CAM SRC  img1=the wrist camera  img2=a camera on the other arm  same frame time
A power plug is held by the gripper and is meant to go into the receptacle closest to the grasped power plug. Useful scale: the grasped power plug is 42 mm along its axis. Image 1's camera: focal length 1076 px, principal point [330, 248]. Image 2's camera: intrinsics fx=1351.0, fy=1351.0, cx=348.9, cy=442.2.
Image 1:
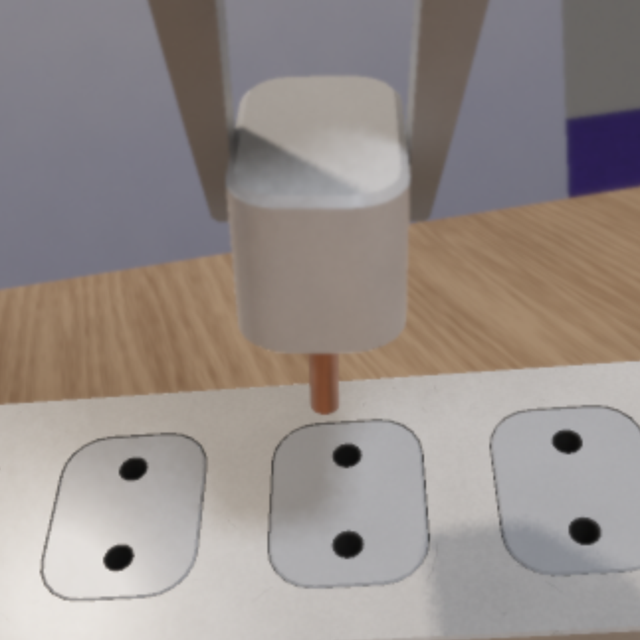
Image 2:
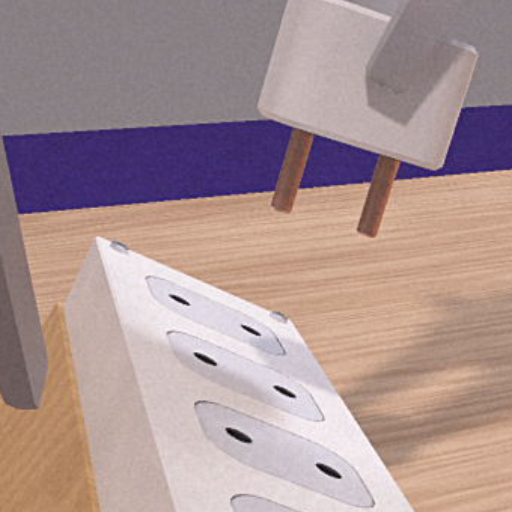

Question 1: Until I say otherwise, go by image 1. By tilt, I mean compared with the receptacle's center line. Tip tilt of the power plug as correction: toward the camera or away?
As correction, the tip should be tilted 8° away from the camera.
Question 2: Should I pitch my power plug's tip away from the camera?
Yes.
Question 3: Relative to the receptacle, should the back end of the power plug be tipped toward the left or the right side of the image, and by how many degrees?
Toward the left side, 6 degrees
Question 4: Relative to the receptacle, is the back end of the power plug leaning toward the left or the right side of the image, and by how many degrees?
Toward the right side, 6 degrees
